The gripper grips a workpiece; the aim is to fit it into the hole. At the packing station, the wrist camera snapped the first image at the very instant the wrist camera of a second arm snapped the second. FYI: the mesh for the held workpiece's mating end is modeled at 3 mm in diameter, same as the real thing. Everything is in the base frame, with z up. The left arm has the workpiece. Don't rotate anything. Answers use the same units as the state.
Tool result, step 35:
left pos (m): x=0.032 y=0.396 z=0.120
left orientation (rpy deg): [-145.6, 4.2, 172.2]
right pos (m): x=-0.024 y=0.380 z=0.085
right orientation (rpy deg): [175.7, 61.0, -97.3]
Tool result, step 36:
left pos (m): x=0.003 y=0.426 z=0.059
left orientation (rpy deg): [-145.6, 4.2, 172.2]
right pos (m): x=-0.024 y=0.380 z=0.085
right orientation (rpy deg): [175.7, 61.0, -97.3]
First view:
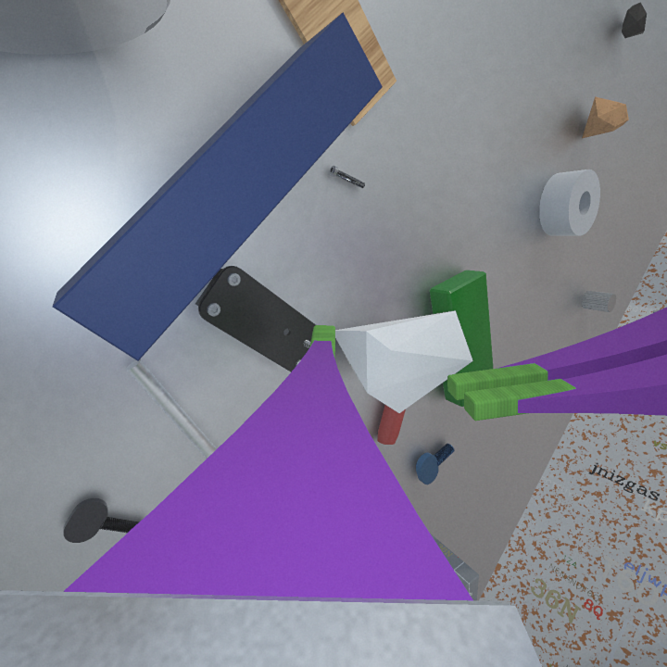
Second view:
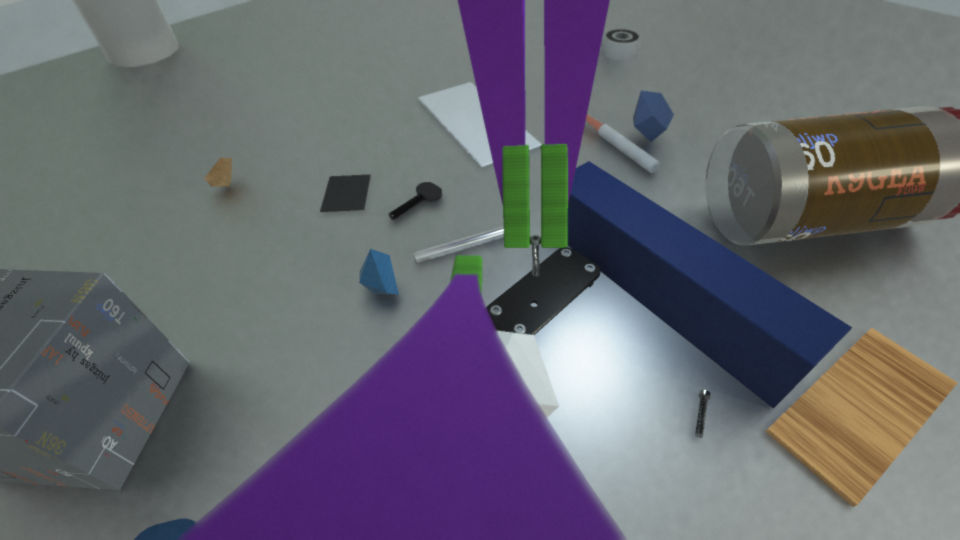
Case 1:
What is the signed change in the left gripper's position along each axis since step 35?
x=-0.029 y=0.030 z=-0.061
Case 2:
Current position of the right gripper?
x=-0.024 y=0.380 z=0.085
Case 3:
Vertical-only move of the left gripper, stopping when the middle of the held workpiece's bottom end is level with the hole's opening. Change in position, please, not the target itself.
x=0.000 y=0.000 z=-0.020
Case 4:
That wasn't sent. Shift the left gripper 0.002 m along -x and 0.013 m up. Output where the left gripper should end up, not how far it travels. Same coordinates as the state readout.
x=0.001 y=0.426 z=0.072
